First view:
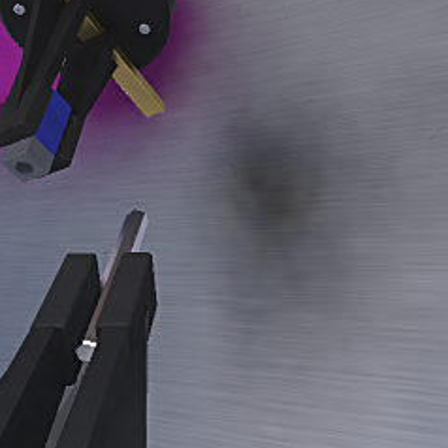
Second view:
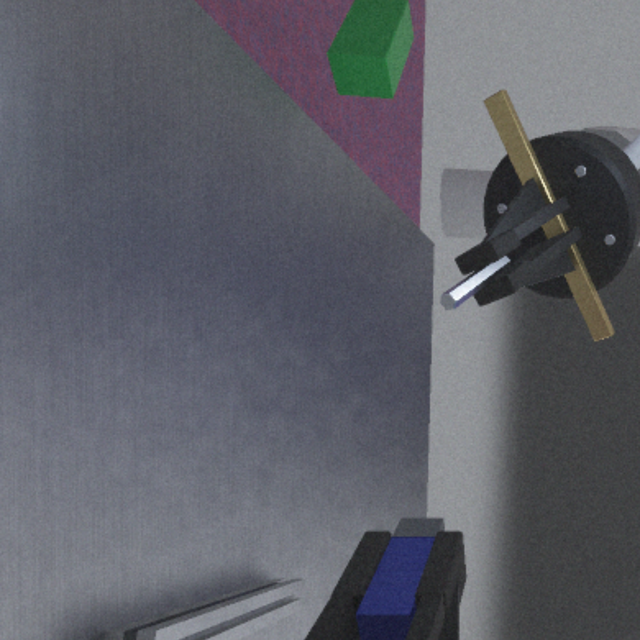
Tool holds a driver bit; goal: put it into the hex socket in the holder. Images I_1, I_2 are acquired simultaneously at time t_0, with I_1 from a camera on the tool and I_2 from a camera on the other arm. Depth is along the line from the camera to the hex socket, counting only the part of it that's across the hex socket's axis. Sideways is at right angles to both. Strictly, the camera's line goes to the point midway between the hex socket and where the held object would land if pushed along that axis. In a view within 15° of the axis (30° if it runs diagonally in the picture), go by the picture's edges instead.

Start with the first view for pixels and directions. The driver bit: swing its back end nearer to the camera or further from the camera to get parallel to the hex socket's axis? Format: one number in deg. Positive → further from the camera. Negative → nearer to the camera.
15
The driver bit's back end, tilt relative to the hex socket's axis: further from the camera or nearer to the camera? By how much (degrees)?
15° nearer
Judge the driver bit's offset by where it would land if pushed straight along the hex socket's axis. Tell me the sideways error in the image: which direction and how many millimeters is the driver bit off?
Right, 36.0 mm
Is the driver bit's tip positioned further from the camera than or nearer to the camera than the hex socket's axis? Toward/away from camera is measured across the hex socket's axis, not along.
nearer
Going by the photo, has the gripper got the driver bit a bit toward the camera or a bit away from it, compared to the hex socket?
A bit toward the camera, 42.2 mm.
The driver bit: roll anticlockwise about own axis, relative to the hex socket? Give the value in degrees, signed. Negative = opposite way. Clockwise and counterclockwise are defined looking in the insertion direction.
-13
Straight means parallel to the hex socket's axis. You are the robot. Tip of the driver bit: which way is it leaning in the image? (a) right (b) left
a
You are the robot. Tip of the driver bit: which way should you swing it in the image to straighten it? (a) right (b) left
b
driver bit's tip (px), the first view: (137, 218)
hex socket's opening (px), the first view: (24, 168)
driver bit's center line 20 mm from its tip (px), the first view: (119, 266)
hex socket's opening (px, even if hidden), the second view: (424, 533)
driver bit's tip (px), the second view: (447, 302)
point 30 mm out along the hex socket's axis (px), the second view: (446, 475)
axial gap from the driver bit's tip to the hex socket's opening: 42.9 mm
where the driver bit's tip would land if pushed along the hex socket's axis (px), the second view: (410, 346)
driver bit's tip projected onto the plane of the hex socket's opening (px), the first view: (158, 112)
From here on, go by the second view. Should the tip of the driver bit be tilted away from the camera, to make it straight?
No
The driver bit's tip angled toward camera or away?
away
